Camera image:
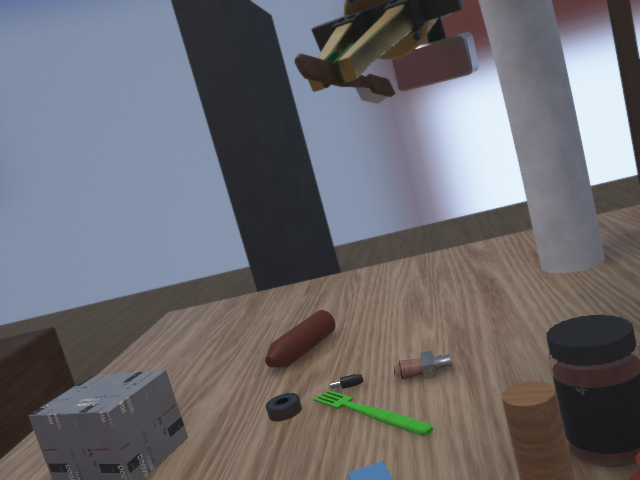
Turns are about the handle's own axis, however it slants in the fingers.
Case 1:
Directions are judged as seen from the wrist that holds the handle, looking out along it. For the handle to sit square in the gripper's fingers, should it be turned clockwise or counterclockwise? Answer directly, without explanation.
Counterclockwise

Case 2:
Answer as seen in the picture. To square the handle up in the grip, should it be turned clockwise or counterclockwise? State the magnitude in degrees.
Clockwise, 19 degrees

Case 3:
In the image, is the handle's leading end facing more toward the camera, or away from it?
Toward

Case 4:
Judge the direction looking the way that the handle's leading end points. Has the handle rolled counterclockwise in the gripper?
No
